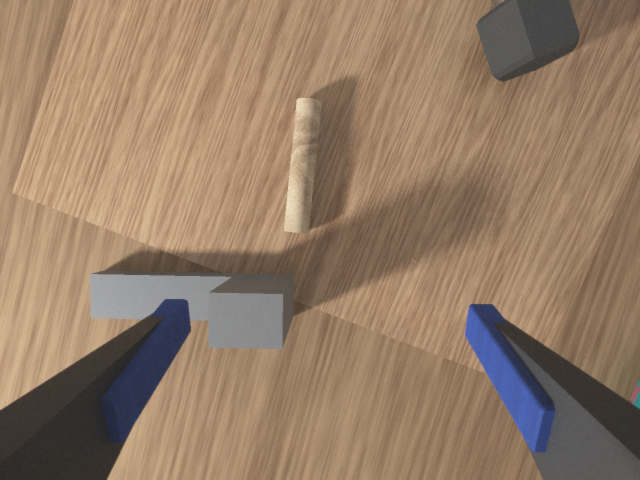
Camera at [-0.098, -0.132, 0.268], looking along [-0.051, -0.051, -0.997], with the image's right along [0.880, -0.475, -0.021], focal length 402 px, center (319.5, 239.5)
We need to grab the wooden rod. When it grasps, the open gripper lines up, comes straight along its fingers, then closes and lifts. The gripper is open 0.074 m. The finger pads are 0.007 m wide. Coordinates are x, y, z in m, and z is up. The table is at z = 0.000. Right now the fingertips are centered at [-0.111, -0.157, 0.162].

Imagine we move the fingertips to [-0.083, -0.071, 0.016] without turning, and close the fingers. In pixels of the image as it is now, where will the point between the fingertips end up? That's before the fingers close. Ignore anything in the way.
[302, 113]

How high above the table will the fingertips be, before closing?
0.016 m

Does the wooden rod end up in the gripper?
No

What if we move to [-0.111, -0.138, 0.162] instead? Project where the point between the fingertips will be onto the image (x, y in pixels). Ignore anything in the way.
[294, 257]

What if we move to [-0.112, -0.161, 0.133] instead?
[332, 308]

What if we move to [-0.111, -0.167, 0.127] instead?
[341, 316]

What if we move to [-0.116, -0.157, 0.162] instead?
[313, 325]
